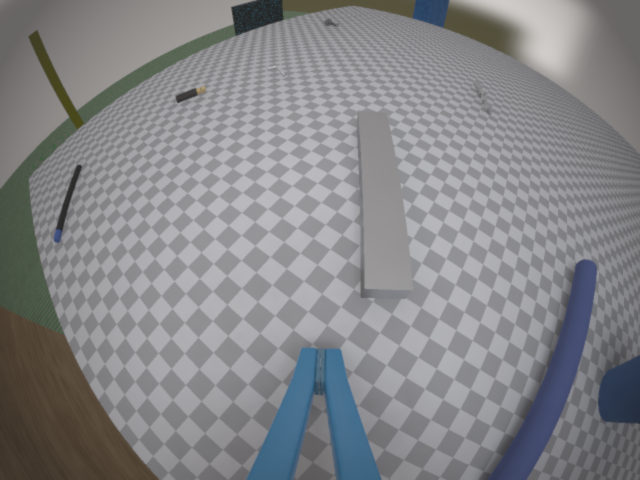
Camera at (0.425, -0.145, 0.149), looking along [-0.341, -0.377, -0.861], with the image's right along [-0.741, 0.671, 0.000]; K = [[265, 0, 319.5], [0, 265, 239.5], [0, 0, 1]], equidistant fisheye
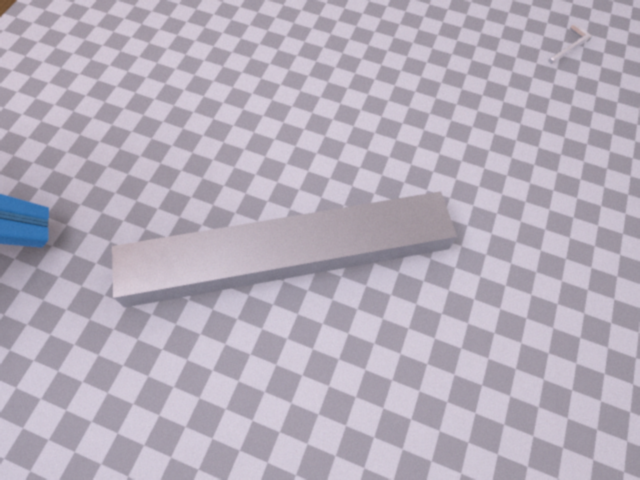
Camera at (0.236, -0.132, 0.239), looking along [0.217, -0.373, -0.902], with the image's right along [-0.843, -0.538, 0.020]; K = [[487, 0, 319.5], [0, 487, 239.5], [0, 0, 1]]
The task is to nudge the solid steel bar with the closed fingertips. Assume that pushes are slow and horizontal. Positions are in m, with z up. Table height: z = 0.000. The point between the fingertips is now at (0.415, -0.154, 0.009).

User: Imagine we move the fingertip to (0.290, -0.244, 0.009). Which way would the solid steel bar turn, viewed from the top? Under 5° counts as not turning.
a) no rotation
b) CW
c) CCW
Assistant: a
